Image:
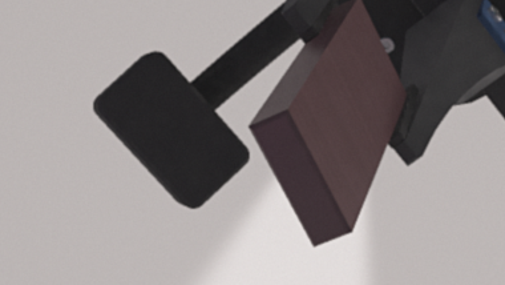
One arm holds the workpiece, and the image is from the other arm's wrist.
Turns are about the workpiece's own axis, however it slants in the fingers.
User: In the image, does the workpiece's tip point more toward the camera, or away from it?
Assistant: Toward

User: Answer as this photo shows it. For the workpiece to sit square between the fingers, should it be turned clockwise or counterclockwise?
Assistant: Counterclockwise
